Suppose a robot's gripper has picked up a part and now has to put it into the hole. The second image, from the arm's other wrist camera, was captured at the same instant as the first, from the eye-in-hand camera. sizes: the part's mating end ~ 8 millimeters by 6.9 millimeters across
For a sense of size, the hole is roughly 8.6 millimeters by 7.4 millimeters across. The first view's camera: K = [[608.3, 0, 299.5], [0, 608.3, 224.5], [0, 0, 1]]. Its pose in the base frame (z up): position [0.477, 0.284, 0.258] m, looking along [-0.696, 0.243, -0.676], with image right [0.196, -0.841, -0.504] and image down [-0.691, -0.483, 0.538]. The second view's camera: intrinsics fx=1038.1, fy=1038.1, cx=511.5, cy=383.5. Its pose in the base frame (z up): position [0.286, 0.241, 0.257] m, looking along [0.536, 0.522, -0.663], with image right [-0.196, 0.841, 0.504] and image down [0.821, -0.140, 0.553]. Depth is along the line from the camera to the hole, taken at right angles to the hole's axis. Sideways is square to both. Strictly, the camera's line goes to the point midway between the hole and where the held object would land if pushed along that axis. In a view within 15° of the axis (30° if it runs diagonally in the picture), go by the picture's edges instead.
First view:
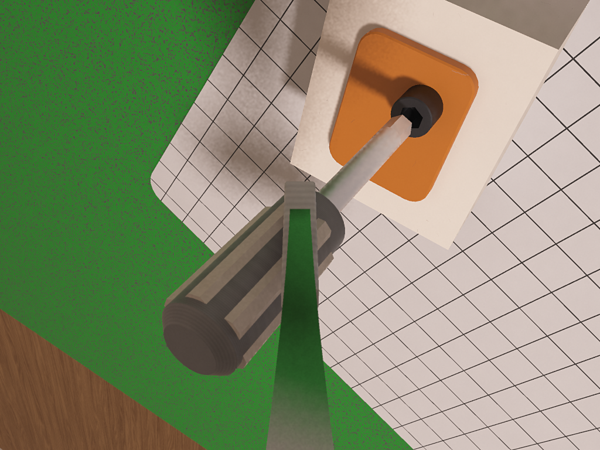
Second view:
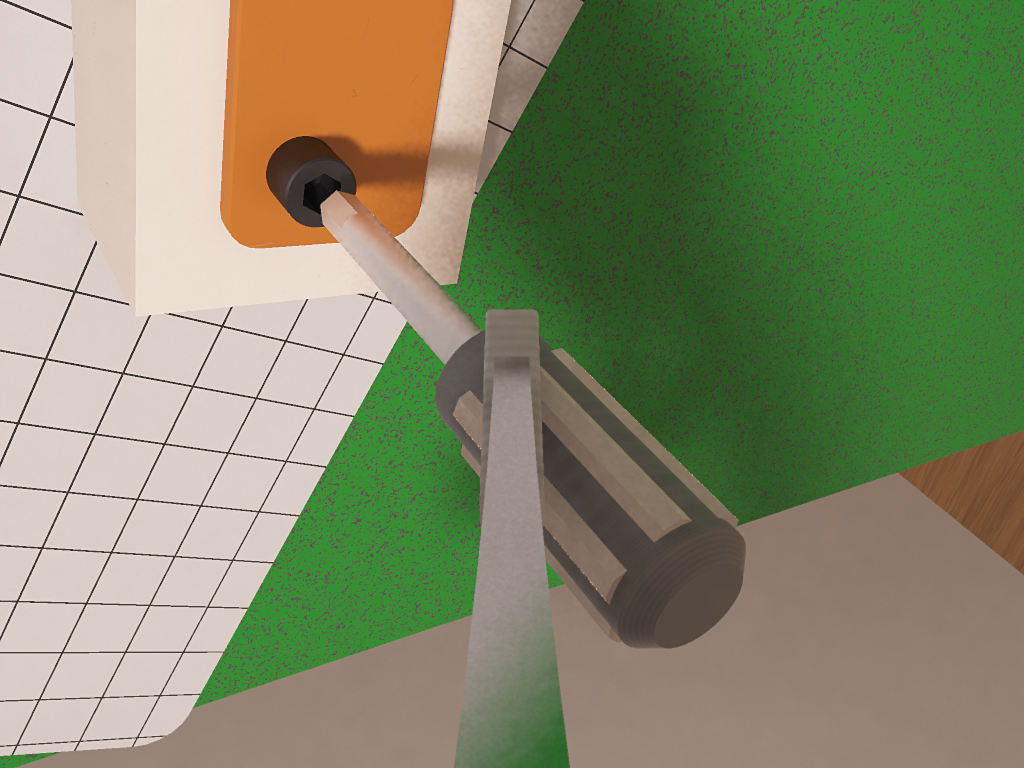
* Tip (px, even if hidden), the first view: (401, 125)
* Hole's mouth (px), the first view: (410, 118)
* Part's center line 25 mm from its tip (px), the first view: (367, 161)
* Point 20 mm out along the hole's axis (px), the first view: (385, 145)
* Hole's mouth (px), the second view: (322, 194)
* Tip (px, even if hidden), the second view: (337, 208)
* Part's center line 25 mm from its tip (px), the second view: (396, 272)
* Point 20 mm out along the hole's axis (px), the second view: (365, 242)
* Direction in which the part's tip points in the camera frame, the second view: [-0.51, -0.55, 0.66]
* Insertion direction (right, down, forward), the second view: [-0.50, -0.55, 0.66]
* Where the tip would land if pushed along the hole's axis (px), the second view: (325, 194)
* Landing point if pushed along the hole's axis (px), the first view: (409, 117)
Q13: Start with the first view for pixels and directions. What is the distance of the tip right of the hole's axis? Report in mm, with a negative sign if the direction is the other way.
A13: -0.6
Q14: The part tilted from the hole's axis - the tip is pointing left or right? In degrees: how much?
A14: Right, 1°
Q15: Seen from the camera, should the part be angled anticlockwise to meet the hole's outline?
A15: No
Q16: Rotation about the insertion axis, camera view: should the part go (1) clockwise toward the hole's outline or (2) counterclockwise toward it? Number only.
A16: 1
